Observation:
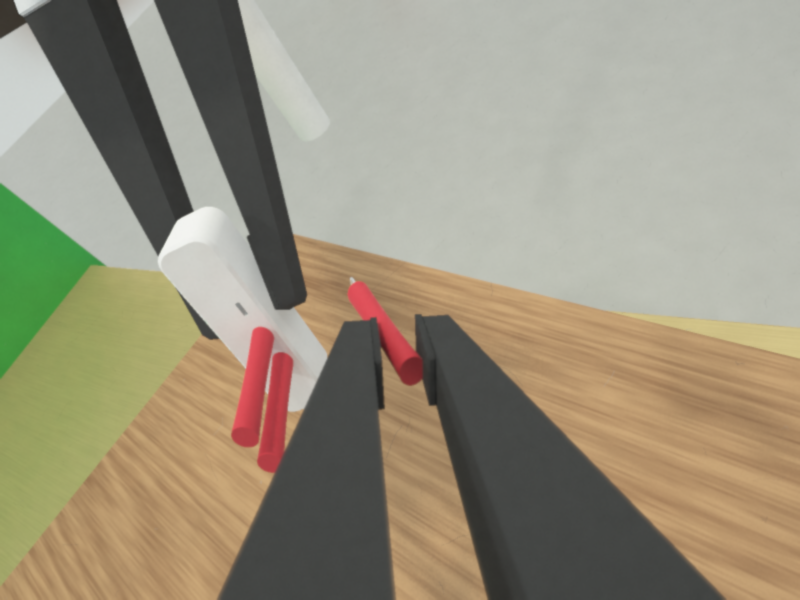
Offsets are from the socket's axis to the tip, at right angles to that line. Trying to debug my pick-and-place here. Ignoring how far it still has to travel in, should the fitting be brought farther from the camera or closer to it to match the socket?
Farther
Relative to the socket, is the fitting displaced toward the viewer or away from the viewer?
Toward the viewer
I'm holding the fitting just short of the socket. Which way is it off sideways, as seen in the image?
Right.
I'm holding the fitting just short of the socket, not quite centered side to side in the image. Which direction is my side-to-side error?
Rightward.
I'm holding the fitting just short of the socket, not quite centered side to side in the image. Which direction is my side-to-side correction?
Leftward.
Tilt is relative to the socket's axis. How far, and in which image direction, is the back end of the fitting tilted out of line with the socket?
14° to the right
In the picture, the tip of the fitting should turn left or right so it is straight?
right
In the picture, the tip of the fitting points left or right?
left
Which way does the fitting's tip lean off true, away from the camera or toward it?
Away
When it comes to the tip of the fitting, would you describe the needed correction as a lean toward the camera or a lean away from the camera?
Toward
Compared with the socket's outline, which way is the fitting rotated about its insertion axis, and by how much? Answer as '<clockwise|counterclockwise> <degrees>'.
clockwise 20
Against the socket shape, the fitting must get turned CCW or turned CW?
CCW
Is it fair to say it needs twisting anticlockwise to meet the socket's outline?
Yes
